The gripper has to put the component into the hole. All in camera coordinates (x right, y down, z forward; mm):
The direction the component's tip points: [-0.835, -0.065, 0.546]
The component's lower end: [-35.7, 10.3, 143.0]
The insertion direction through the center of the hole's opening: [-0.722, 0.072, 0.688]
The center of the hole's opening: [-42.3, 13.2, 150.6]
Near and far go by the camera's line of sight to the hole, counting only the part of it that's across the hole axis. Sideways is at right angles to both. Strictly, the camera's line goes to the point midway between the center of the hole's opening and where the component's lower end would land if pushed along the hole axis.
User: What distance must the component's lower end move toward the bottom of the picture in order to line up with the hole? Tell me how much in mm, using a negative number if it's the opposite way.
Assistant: 2.1
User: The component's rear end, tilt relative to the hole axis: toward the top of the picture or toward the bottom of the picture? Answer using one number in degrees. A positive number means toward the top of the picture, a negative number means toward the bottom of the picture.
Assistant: -7
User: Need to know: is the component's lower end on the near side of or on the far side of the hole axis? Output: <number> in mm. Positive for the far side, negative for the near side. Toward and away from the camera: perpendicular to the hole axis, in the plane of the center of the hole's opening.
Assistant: -1.0
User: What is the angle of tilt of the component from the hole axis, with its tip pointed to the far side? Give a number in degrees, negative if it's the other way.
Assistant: -11
